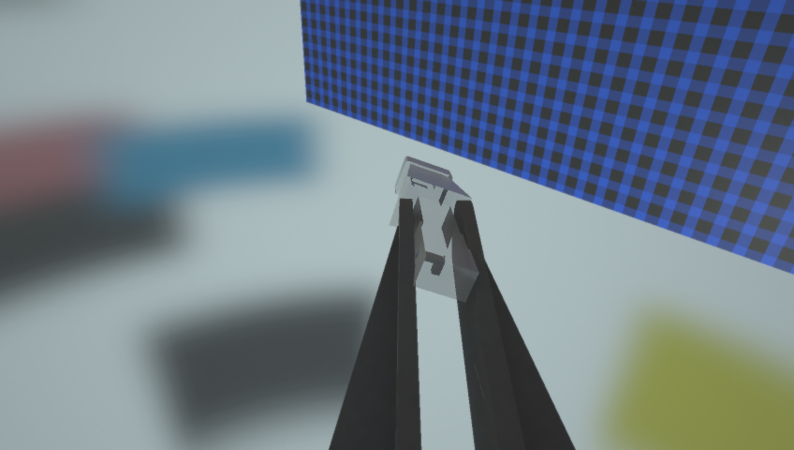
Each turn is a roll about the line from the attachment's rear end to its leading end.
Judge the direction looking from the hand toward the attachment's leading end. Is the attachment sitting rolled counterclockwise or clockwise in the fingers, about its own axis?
clockwise
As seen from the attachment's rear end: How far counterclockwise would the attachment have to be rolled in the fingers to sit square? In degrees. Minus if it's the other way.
18
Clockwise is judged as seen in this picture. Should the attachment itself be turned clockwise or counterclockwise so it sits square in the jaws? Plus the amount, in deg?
counterclockwise, 18°
